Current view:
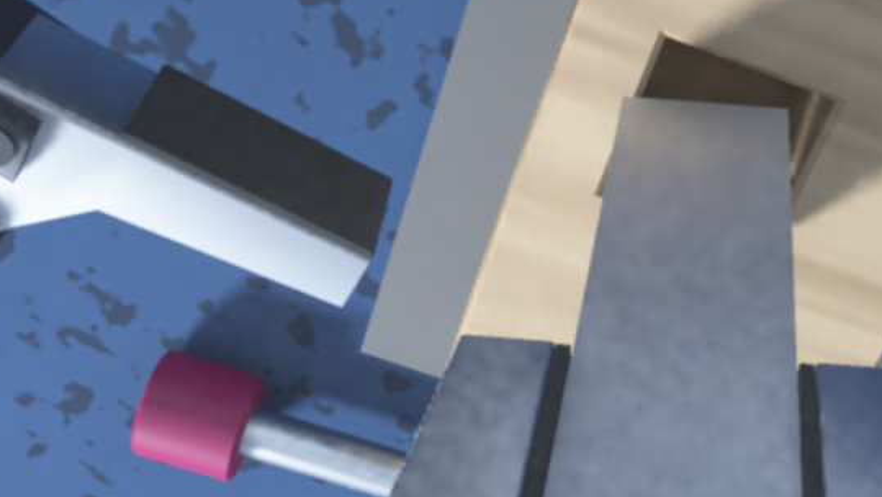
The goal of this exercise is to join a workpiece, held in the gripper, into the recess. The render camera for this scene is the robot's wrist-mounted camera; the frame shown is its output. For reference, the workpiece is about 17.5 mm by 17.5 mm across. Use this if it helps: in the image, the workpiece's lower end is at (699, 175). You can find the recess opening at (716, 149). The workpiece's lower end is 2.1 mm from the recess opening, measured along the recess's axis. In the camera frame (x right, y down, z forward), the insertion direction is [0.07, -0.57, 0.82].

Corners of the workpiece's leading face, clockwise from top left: (622, 95), (787, 108), (771, 249), (616, 237)
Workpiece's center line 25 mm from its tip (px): (689, 299)
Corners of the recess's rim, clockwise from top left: (665, 38), (836, 104), (764, 250), (603, 191)
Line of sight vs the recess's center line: 27°
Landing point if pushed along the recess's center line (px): (700, 166)
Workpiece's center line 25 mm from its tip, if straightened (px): (688, 299)
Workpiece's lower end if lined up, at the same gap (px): (716, 157)
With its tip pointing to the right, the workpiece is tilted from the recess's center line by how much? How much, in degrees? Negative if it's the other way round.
0
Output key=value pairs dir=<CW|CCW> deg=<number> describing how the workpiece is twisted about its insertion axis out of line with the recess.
dir=CCW deg=18
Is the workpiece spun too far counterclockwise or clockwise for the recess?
Counterclockwise
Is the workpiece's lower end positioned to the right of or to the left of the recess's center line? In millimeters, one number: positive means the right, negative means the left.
-1.7
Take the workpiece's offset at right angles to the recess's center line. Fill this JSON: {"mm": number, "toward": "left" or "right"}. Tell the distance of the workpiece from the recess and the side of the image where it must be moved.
{"mm": 1.7, "toward": "right"}
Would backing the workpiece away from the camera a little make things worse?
Yes
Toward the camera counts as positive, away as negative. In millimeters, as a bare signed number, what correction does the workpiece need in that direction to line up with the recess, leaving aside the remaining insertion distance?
2.3
